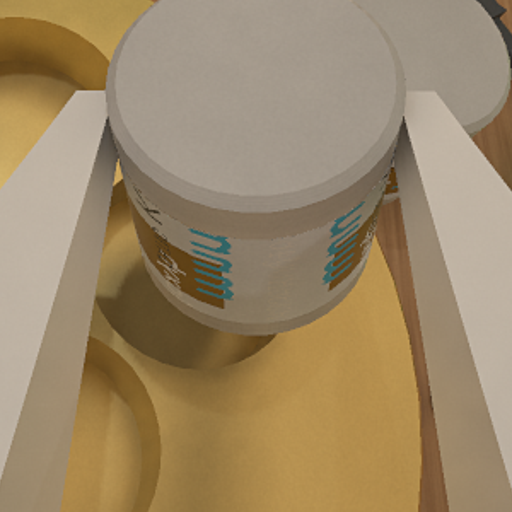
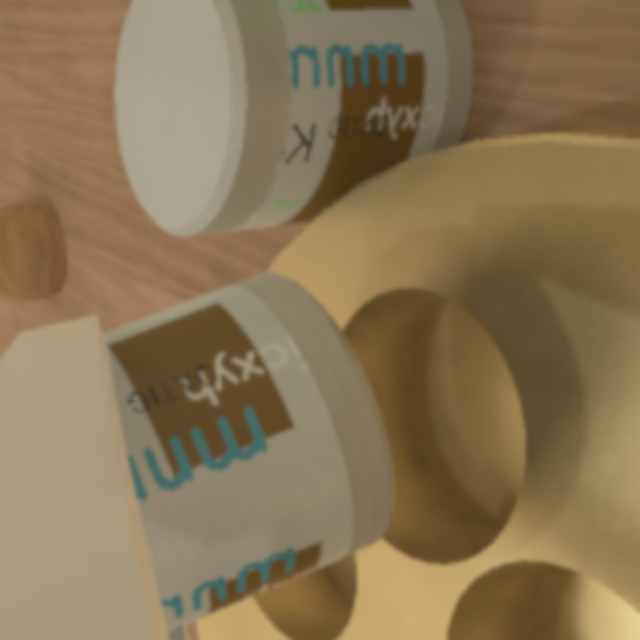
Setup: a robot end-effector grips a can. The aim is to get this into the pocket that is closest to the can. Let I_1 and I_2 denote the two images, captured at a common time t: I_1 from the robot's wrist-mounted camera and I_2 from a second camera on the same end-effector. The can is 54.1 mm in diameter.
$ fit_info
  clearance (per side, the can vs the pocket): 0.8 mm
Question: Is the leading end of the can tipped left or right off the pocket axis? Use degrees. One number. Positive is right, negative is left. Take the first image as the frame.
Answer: 16.6

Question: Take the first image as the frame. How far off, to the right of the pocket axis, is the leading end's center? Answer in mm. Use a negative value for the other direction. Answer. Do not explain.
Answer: 8

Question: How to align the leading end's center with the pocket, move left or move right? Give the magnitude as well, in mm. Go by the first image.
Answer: left, 8 mm

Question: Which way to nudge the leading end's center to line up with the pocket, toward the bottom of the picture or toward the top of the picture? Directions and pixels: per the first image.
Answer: down

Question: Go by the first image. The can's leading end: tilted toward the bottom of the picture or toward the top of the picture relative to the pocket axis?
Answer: down

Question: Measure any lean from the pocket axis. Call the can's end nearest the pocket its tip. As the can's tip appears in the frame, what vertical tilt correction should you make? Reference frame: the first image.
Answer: Tip tilted up
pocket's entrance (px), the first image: (197, 256)
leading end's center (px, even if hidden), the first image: (255, 226)
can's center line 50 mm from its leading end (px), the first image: (255, 101)
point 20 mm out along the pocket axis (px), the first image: (217, 231)
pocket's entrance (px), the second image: (412, 428)
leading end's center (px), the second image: (320, 407)
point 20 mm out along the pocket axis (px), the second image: (330, 446)
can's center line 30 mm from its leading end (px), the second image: (173, 466)
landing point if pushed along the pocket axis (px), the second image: (416, 387)
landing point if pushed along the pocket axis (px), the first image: (229, 255)
